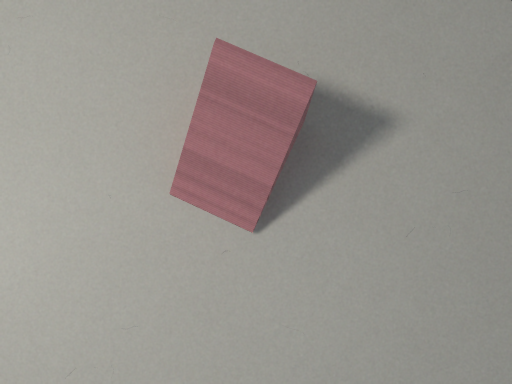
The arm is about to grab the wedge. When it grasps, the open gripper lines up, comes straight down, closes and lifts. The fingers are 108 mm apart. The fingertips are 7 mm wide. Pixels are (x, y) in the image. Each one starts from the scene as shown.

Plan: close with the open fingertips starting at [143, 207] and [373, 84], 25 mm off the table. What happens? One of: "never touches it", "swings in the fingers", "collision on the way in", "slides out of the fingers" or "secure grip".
slides out of the fingers

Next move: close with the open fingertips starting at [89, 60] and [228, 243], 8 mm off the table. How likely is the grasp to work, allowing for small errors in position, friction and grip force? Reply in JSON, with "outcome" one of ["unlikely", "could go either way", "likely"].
{"outcome": "unlikely"}
